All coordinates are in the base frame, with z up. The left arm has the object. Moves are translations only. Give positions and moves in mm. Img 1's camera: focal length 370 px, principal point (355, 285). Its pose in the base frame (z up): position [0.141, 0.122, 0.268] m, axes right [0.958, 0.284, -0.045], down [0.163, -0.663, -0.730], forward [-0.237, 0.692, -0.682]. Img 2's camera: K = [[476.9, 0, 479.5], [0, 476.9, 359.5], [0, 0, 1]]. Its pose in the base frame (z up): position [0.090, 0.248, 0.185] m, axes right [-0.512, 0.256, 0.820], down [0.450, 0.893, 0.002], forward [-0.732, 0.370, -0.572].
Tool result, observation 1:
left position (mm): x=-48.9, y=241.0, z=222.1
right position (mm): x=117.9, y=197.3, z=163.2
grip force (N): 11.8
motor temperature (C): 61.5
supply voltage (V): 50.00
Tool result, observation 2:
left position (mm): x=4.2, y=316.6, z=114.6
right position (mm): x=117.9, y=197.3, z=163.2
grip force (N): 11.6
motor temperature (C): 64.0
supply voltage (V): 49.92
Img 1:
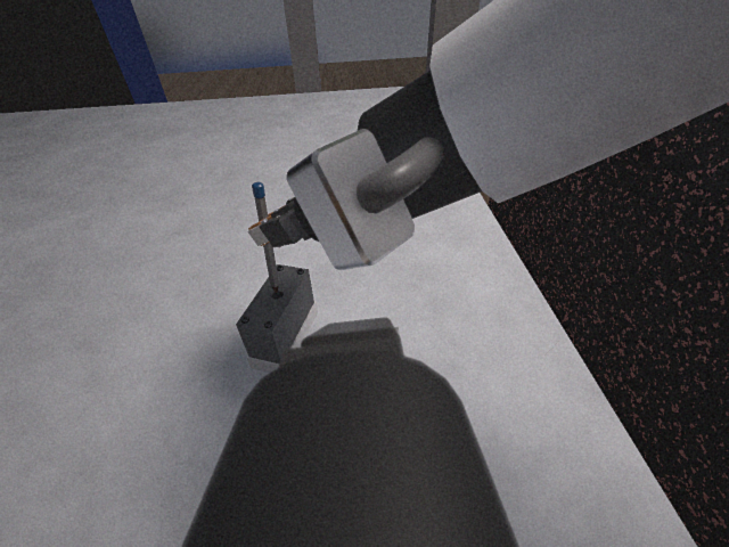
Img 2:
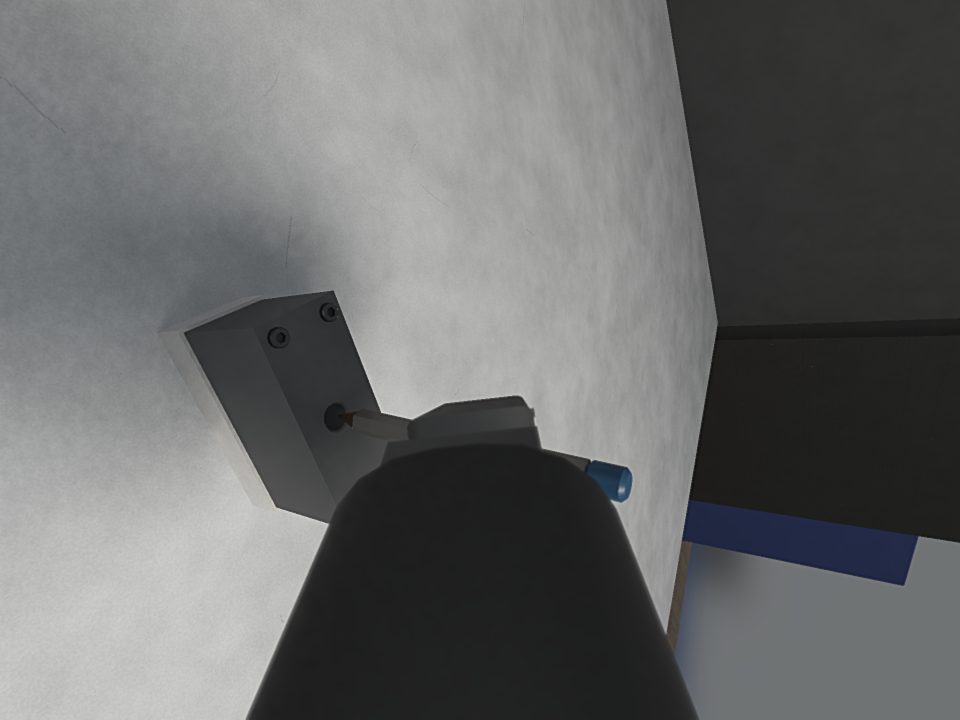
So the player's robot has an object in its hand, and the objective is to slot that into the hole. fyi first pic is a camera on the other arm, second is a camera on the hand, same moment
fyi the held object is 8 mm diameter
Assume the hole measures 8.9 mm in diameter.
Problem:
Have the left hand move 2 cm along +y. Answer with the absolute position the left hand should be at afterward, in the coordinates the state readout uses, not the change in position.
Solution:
x=4.2, y=336.6, z=114.6
